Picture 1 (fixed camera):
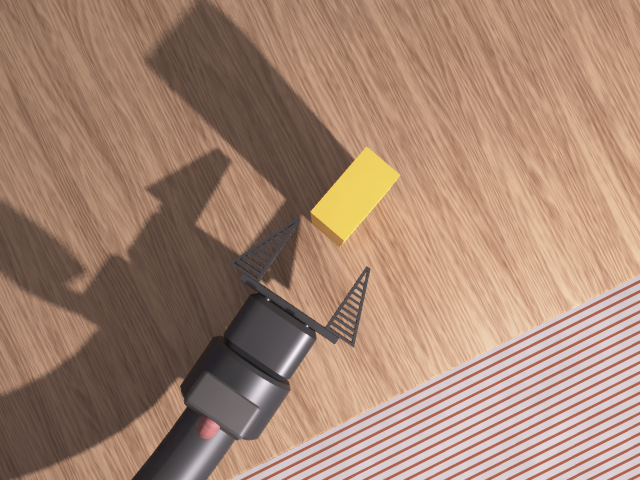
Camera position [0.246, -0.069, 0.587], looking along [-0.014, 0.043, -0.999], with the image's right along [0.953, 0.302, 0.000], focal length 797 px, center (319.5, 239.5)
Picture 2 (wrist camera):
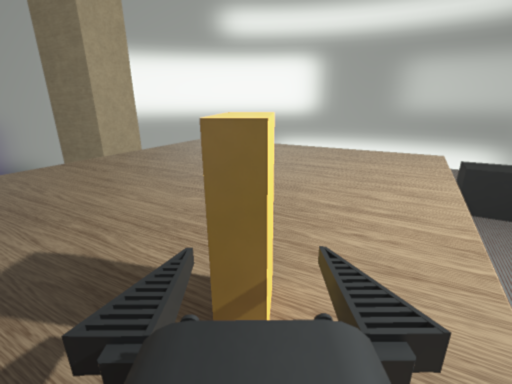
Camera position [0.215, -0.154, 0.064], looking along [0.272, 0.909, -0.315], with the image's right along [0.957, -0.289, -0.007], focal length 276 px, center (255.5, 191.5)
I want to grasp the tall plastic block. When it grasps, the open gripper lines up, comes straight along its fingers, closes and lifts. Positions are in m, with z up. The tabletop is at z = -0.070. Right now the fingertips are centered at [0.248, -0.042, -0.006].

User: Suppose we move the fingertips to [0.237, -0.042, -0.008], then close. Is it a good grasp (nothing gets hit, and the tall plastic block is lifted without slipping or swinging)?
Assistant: No.

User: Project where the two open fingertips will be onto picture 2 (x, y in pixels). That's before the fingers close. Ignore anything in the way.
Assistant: [169, 260] and [296, 259]

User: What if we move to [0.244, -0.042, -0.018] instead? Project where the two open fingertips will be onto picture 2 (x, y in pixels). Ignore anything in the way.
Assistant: [185, 278] and [308, 277]

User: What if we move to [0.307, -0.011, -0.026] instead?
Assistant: [282, 244] and [372, 243]

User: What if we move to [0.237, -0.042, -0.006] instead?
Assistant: [169, 259] and [297, 258]

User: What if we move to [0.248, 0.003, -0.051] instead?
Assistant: [193, 279] and [281, 278]

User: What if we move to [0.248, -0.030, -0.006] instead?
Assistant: [191, 243] and [306, 242]

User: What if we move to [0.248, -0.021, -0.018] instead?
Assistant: [191, 253] and [297, 252]
